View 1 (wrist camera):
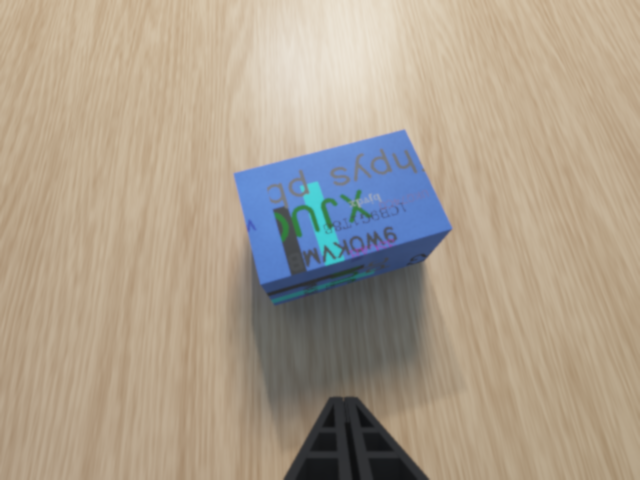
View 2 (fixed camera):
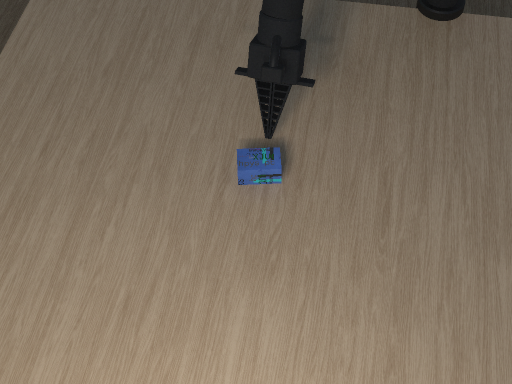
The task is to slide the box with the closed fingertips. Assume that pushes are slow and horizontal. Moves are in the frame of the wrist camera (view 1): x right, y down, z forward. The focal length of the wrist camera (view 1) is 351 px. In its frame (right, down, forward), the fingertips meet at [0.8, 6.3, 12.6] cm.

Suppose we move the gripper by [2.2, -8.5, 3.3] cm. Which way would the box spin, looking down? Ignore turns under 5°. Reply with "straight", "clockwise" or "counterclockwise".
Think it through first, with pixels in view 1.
The push goes from [343, 414] to [387, 190].
In view 1, it goes mostly up.
The center of mass is at [337, 221]. Projected to the push's height, it's at [336, 229].
The push's line passes right of the center of mass.
Pushing up, right of the center of mass, turns it counterclockwise.
Answer: counterclockwise

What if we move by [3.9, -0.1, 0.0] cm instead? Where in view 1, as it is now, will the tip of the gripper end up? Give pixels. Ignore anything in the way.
[450, 410]

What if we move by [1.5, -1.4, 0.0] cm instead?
[385, 375]

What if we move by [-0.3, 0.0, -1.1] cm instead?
[336, 430]

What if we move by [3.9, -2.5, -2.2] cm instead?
[480, 366]
